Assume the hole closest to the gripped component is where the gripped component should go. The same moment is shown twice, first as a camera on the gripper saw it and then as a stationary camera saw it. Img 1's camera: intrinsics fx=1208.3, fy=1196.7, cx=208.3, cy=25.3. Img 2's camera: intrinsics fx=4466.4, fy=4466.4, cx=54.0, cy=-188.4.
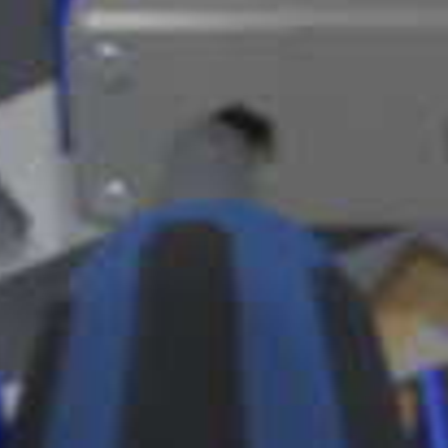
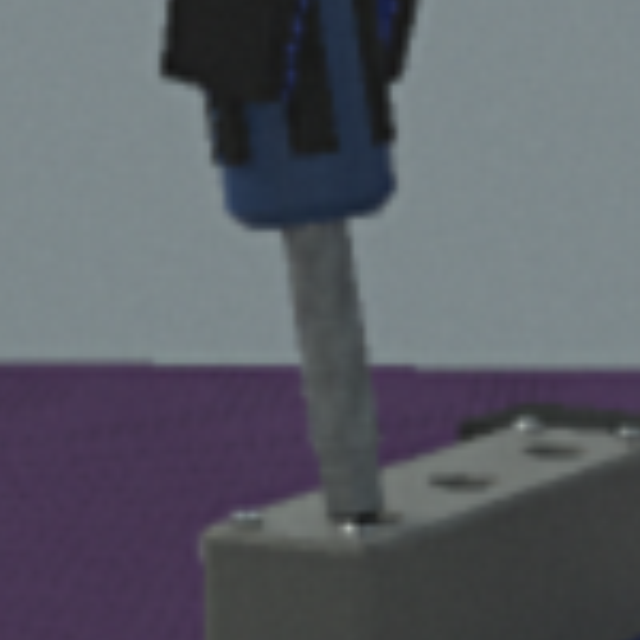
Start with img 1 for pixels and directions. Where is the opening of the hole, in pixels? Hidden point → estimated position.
(234, 148)

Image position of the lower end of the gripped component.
(207, 152)

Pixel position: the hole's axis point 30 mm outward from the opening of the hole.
(241, 294)

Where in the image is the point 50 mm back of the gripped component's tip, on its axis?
(209, 364)

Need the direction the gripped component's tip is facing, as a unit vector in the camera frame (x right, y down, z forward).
[0.00, -0.24, 0.97]

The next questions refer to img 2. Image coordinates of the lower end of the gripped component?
(356, 514)

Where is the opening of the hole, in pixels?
(366, 516)

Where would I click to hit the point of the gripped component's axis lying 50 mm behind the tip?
(307, 176)

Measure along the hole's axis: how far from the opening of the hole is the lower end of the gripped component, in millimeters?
0.8 mm

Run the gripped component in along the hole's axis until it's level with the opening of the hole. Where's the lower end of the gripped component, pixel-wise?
(356, 519)

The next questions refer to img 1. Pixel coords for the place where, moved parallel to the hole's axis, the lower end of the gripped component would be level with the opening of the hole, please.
(207, 149)

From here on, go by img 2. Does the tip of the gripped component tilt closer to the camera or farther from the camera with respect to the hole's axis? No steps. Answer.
closer

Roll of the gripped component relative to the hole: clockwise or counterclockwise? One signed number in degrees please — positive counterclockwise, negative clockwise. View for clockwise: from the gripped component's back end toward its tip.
0

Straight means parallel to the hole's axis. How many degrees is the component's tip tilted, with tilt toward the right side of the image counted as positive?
8°

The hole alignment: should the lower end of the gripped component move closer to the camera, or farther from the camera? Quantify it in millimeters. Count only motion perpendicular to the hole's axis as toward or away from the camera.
farther, 2.9 mm

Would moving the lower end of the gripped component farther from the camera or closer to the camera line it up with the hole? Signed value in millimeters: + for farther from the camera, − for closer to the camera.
2.9
